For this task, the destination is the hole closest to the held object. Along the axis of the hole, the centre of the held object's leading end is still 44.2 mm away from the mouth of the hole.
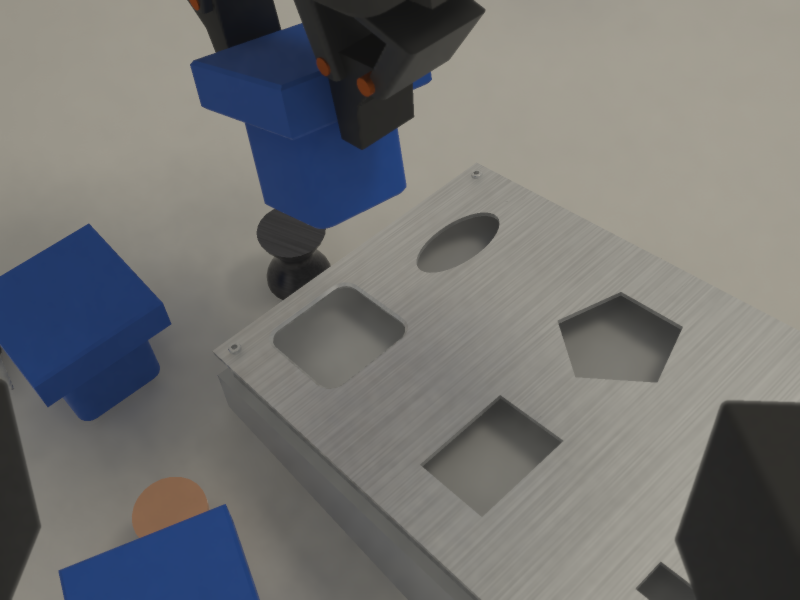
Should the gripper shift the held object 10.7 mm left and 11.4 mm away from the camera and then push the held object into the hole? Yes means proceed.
No. That move goes the wrong way. Tilt the held object's back end 3 deg left and 14 deg toward the camera, pivoting on its leading end. Shift the held object 10.7 mm left and 11.4 mm toward the camera. Then push it straight in.

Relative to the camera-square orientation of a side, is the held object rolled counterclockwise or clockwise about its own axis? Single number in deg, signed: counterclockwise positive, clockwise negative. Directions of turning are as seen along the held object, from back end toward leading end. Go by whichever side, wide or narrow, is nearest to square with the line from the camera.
+32

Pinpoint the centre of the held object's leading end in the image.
[335, 196]

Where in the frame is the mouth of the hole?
[337, 332]

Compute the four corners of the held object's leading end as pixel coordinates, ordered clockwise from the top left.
[263, 203], [345, 166], [409, 189], [323, 231]

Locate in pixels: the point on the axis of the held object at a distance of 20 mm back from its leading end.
[322, 132]

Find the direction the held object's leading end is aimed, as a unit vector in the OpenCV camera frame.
[0.15, 0.84, 0.52]

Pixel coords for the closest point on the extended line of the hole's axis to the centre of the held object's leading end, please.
[306, 230]

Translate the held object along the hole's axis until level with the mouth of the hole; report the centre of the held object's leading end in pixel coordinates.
[362, 299]

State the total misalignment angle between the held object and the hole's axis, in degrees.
14
